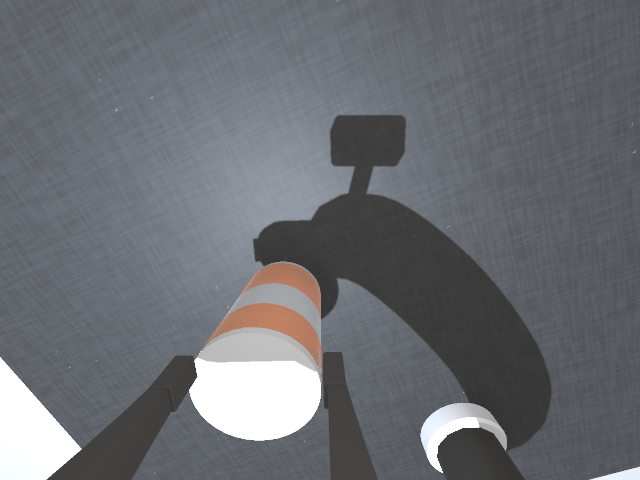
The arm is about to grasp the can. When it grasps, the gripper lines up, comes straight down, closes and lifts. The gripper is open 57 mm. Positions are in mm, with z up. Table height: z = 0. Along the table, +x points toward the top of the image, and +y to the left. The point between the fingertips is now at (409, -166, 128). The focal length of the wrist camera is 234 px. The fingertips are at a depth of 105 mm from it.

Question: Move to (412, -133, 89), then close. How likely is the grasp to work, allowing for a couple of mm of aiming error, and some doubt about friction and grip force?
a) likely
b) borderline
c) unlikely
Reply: c

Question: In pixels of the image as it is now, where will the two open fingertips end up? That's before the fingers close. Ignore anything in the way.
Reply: (175, 310) and (268, 308)

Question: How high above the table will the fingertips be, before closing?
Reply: 89 mm
